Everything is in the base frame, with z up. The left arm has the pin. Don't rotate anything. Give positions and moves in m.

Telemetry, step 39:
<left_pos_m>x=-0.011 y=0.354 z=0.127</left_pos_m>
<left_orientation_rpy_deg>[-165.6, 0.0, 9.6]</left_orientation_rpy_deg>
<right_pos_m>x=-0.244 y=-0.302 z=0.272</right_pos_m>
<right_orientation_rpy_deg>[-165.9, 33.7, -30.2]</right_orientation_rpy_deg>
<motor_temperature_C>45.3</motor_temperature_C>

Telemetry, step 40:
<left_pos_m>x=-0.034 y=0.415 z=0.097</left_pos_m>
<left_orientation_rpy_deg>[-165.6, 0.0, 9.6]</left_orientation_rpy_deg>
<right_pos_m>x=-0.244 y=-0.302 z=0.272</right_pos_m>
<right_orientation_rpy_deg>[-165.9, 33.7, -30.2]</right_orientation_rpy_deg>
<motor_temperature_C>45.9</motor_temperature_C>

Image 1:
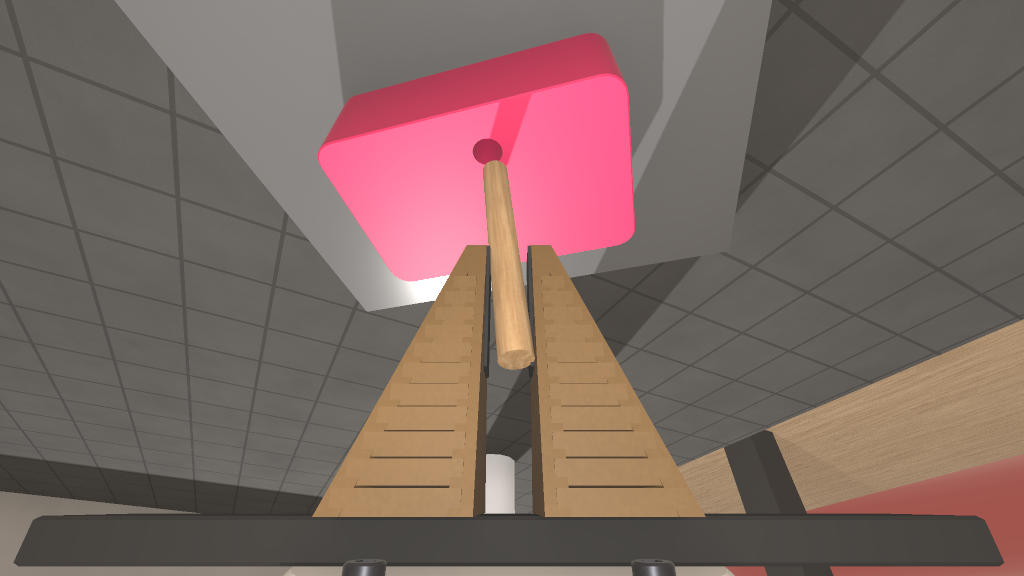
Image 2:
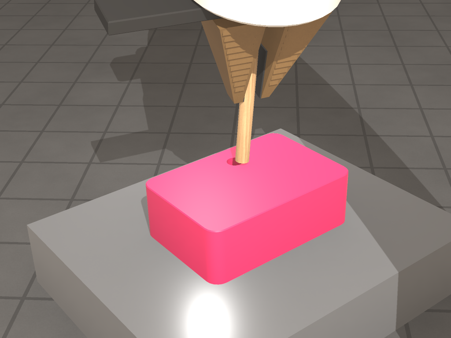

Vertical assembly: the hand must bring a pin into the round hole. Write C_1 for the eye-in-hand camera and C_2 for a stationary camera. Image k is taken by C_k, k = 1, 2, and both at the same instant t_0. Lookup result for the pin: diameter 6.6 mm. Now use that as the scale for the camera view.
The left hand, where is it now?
x=-0.034 y=0.415 z=0.097
